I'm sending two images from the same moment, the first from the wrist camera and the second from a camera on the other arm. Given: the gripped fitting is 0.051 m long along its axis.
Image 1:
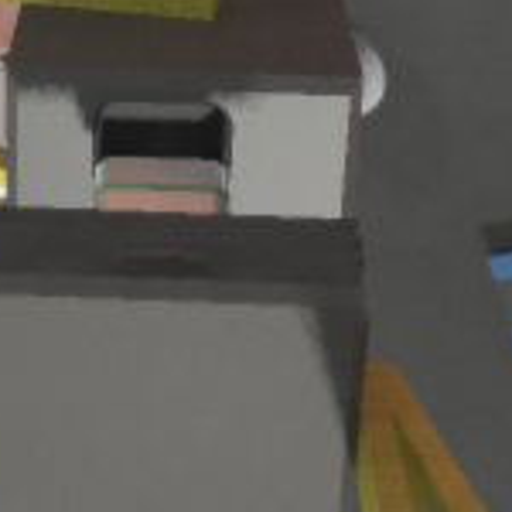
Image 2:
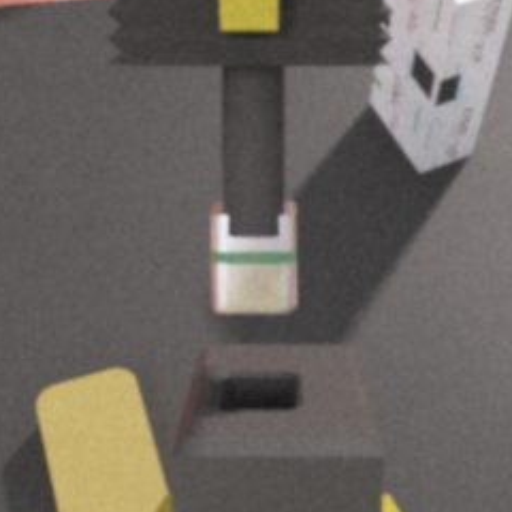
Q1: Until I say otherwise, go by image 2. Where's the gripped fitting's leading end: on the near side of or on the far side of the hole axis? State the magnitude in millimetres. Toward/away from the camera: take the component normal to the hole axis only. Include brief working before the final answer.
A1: Image 2: tip at [255, 301], hole at [255, 389]
Image 1: tip at [160, 198], hole at [162, 148]
Let g be the gap along the axis, d the offset away from image 2's camera, and s the offset to the right in image 2
s ≈ 0.0 mm
In image 2 it looks 13.7 mm out along the axis: 0.95 g + 0.32 d = 13.7
In image 1 it looks 0.0 mm across the axis (right is positive): 1.0 d + 0.01 s = 0.0
Solving: g = 14.4 mm, d = 0.0 mm
Answer: 0.0 mm
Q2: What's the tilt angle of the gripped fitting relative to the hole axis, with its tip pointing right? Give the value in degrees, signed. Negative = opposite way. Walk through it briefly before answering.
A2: Tip at [255, 301]
30 mm back along its center line: [254, 106]
If it were straight, that would be at [254, 106]
The difference has a component of 0.0 px left
At about 6.65 px/mm, that's 0.0 / 6.65 = 0.0 mm
Its back end leans asin(0.0 / 30) = 0° that way
Answer: 0
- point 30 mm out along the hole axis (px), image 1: [159, 260]
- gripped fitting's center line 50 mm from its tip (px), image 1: [154, 439]
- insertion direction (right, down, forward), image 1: [0.03, -0.34, 0.94]
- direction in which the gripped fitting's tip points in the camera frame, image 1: [0.03, -0.34, 0.94]
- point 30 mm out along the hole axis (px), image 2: [254, 202]
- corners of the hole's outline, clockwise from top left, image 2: [217, 372], [295, 372], [297, 409], [210, 409]
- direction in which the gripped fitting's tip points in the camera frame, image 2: [0.00, 0.98, 0.19]
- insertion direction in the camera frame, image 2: [0.00, 0.98, 0.19]
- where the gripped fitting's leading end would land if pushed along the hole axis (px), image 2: [255, 389]
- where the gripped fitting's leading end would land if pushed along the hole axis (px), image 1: [162, 148]
